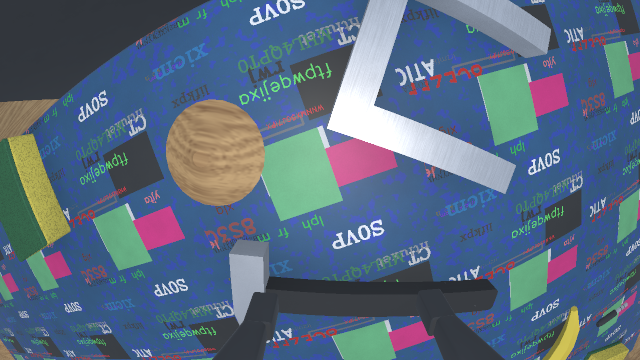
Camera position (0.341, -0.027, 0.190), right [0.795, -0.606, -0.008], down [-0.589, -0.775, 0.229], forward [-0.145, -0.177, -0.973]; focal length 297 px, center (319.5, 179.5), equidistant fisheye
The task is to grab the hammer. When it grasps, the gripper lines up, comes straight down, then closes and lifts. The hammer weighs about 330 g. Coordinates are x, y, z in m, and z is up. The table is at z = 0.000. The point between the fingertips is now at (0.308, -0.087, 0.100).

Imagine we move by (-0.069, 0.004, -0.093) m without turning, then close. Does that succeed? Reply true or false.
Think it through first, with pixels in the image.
Open fingertips: (222, 263) and (292, 267)
Their height above the table: 0.007 m
Way in: clear.
The fingers overlap it by 0.016 m from their tips.
Width at the pads: 0.022 m
Once gripped, the pads press on it about 5° from head-on.
Weight: about 330 g
Center of mass: (267, 292), 0.023 m horizontally from the middle of where it's gripped
The pads can hold that.
Answer: true

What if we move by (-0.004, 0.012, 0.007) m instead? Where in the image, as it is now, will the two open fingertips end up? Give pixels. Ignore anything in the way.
(245, 296) and (396, 296)

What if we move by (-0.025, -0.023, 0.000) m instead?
(271, 359) and (391, 358)

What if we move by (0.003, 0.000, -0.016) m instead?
(288, 276) and (411, 274)

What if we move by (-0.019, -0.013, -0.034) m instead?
(276, 295) and (379, 295)

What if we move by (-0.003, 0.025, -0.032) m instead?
(248, 223) and (364, 224)

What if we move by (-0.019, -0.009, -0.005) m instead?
(262, 327) and (385, 328)

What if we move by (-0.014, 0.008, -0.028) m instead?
(252, 268) and (365, 270)
